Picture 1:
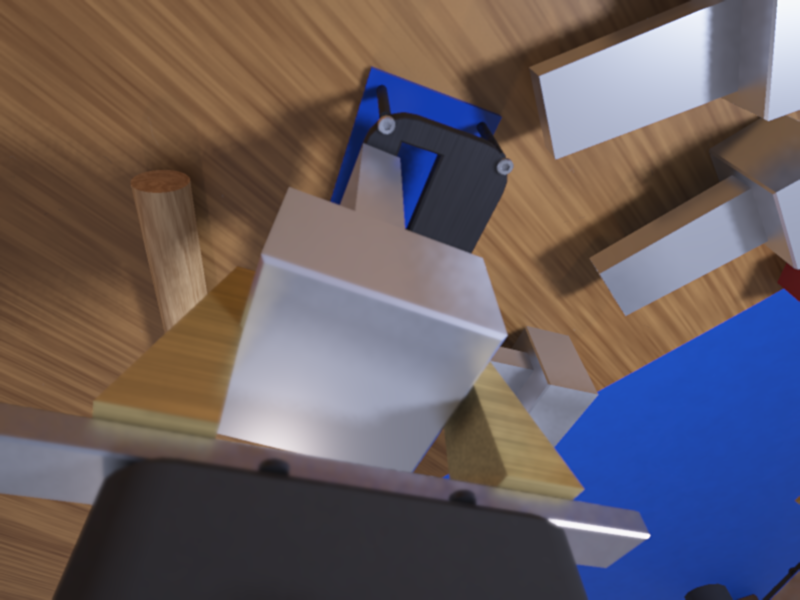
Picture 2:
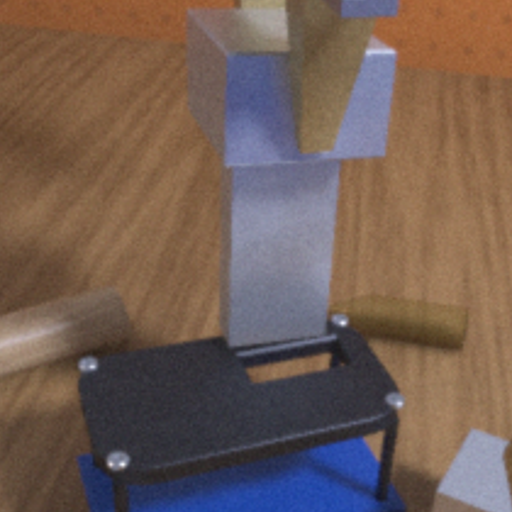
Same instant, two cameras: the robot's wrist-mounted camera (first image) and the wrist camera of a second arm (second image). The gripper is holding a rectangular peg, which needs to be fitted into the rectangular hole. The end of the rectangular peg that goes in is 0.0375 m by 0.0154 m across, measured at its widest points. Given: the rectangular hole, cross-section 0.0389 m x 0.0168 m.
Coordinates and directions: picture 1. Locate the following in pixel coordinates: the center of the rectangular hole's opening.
[404, 193]

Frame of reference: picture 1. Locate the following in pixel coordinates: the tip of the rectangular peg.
[365, 192]

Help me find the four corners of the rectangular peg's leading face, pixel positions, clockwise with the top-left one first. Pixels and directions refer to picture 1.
[363, 143], [399, 158], [366, 236], [332, 224]

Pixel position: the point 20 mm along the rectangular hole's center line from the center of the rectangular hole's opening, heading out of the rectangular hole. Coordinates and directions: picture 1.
[408, 215]

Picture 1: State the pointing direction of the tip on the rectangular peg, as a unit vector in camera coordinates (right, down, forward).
[-0.02, -0.57, 0.82]

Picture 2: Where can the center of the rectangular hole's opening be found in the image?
[296, 358]

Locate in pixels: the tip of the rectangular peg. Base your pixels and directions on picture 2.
[272, 330]

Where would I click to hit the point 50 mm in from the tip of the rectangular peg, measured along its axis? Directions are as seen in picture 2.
[278, 210]

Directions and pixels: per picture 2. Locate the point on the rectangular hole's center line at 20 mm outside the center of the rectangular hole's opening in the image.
[299, 313]

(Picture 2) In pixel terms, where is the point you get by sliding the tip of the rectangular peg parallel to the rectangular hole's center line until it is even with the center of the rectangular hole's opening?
[271, 335]

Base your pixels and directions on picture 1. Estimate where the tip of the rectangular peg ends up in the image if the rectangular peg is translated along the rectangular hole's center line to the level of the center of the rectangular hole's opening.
[364, 190]

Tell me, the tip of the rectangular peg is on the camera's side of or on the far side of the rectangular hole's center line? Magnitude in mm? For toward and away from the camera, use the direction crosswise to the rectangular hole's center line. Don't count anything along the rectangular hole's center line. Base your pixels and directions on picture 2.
far side, 13.6 mm

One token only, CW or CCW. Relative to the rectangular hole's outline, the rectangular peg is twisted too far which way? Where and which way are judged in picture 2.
CW

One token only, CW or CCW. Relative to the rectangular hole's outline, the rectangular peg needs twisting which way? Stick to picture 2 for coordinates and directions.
CCW

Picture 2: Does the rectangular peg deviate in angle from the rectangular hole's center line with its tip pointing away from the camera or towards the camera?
towards

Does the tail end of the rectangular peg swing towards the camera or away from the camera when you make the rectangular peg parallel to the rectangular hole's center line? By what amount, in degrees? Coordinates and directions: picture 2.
towards, 4°

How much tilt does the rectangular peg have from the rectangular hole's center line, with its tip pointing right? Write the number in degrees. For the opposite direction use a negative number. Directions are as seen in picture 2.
0

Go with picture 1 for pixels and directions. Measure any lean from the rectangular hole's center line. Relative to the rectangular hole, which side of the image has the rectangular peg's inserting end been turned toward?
Right

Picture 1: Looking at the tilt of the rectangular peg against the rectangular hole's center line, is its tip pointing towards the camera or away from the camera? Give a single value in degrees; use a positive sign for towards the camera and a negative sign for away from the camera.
-3

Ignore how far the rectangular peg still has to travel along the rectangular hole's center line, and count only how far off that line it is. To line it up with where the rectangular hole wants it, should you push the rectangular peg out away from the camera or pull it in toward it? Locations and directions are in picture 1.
Push out
